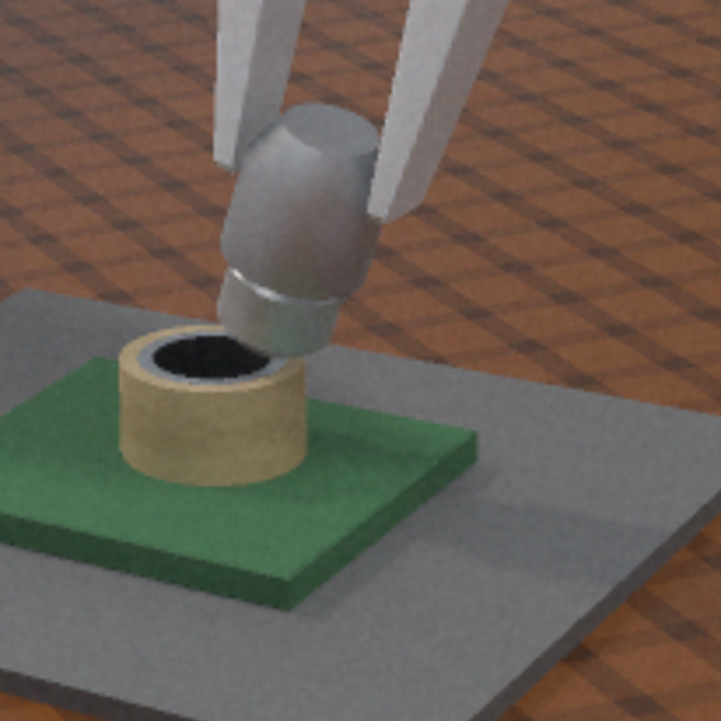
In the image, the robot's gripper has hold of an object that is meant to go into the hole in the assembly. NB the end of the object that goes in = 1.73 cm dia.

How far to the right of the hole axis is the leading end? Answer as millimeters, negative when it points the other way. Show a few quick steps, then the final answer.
Leading end at [269, 335], hole at [211, 357]
Gap along the axis ≈ 3.6 mm
Pushed straight in, it lands at [270, 358]
Its miss has a component of 58.3 px to the right
Scale that way ≈ 6.82 px/mm
Offset = 58.3 / 6.82 = 8.5 mm
So: 8.5
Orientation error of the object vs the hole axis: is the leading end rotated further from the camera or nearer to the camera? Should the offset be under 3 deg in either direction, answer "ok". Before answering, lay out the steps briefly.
If it were straight, the object would be seen about 69° from end-on
It's seen about 58° from end-on
Its tail end leans 69 - 58 = 11° nearer to the camera, so its leading end points further from the camera
So: Further
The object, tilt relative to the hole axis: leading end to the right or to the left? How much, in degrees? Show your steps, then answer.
Leading end at [269, 335]
30 mm back along its center line: [320, 166]
If it were straight, that would be at [267, 144]
The difference has a component of 51.7 px to the right
At about 7.04 px/mm, that's 51.7 / 7.04 = 7.3 mm
Its tail end leans asin(7.3 / 30) = 14° that way, so its leading end points to the left
So: Left, 14 deg
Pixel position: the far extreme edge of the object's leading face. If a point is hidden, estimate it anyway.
[271, 314]
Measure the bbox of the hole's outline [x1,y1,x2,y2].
[152, 336, 271, 379]
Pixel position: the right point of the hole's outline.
[271, 357]
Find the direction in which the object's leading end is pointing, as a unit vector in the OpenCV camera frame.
[-0.13, 0.84, 0.53]
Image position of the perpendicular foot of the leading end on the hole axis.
[211, 335]
